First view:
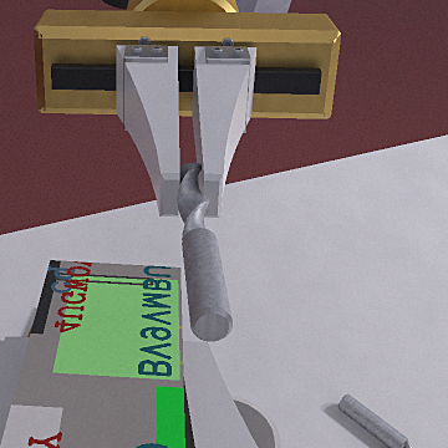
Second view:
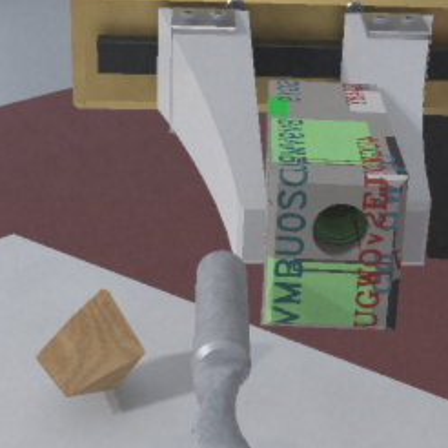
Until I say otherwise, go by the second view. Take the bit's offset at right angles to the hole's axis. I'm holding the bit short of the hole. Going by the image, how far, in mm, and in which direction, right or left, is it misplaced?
22.4 mm, left
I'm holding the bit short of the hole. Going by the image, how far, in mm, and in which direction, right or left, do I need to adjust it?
22.4 mm, right
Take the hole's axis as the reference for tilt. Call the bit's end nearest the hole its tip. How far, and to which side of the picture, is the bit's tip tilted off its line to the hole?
2° to the left
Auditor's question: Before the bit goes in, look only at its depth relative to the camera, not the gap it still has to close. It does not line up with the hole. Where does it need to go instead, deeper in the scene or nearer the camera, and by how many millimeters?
Nearer the camera, 5.7 mm
